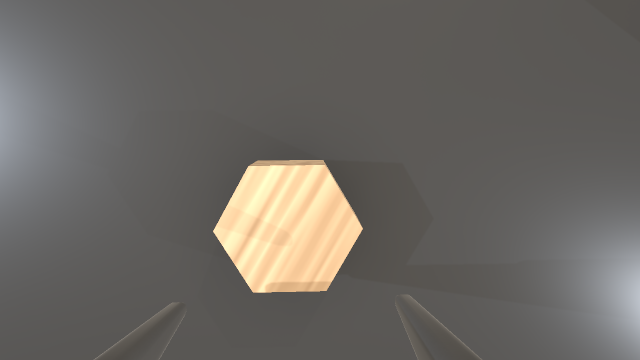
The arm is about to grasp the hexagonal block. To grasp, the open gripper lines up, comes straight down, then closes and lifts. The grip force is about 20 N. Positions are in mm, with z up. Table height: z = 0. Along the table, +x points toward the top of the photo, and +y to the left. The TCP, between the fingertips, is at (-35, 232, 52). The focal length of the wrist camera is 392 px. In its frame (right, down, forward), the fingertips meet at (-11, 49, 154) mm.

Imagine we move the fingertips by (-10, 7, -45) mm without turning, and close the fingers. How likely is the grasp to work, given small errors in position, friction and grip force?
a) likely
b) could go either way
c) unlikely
c

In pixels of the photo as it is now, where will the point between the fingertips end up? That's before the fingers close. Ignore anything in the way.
(282, 284)
